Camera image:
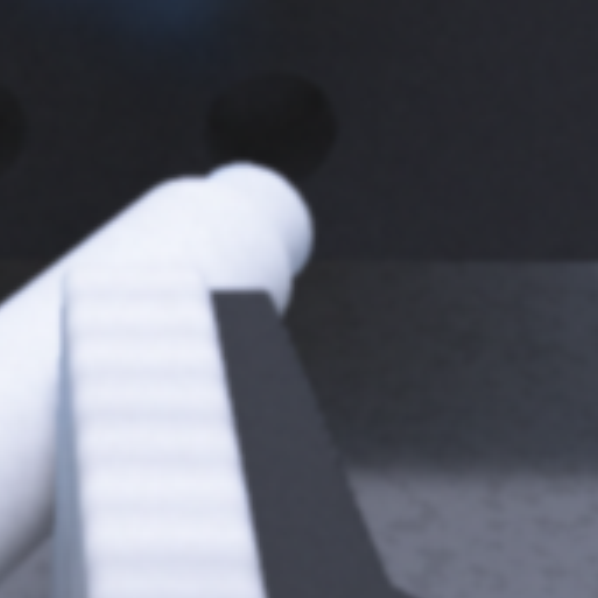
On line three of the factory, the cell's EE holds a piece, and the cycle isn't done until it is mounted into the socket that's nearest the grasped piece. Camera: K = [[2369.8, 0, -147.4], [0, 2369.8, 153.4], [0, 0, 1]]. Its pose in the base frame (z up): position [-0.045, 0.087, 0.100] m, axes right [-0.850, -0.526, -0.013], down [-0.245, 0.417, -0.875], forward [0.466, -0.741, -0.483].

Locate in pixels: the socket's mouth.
(270, 131)
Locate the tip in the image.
(253, 224)
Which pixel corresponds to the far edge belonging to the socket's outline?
(283, 187)
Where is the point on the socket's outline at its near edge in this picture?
(256, 74)
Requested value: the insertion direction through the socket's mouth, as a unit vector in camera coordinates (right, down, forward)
[0.03, -0.48, 0.87]
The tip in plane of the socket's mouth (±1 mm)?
no
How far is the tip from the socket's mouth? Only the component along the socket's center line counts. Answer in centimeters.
1.17 cm
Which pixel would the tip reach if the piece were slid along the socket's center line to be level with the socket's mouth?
(231, 125)
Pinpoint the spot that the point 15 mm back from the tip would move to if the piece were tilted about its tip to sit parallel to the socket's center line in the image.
(287, 374)
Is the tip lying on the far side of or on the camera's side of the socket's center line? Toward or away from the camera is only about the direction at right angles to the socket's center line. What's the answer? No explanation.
camera's side
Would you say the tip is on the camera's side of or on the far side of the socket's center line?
camera's side
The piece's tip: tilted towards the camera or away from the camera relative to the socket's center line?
away
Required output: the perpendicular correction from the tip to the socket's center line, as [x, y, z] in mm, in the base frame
[-2.1, -1.2, -0.4]
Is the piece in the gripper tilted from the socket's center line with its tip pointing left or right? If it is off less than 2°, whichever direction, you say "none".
right
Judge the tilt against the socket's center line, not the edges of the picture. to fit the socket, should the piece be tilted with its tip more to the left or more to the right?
left
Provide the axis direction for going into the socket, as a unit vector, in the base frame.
[0.50, -0.87, 0.00]
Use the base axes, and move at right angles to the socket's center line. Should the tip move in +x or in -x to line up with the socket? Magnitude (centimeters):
0.21 cm -x
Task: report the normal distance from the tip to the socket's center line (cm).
0.24
